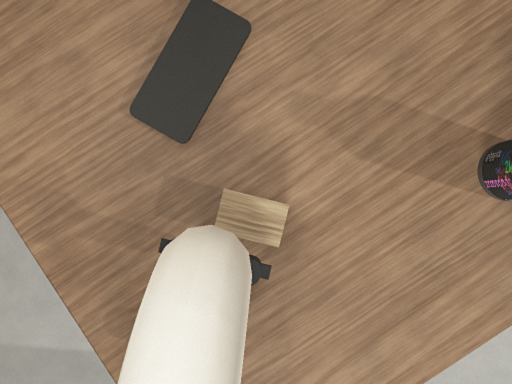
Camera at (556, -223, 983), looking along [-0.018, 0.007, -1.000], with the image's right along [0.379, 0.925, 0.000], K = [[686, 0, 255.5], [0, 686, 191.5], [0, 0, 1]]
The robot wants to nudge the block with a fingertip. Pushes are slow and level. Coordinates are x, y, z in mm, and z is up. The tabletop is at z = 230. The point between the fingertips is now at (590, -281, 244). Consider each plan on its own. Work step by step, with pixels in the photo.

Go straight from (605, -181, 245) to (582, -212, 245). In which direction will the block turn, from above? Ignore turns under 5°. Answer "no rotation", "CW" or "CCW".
Center of mass: (251, 217)
Path: (309, 232) to (274, 223)
The line of the push goes through the center of mass.
That leaves almost no lever to turn it.
Answer: no rotation

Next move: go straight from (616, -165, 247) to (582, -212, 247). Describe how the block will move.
Center of mass: (251, 217)
Path: (328, 236) to (275, 223)
The line of the push goes through the center of mass.
That leaves almost no lever to turn it.
Answer: It slides along with almost no turn.

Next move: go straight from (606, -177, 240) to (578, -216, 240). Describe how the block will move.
Center of mass: (251, 217)
Path: (312, 232) to (270, 221)
Looking along the push, its line passes 1 mm right of the center of mass.
That leaves almost no lever to turn it.
Answer: It slides along with almost no turn.

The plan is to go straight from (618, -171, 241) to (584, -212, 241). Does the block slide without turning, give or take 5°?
Center of mass: (251, 217)
Path: (322, 239) to (275, 225)
The line of the push goes through the center of mass.
That leaves almost no lever to turn it.
Answer: Yes.

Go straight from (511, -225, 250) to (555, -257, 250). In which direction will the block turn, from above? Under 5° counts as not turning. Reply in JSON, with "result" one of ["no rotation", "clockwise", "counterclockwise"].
Center of mass: (251, 217)
Path: (238, 166) to (226, 216)
Looking along the push, its line passes 27 mm right of the center of mass.
Pushing on the right turns it counterclockwise.
Answer: {"result": "counterclockwise"}
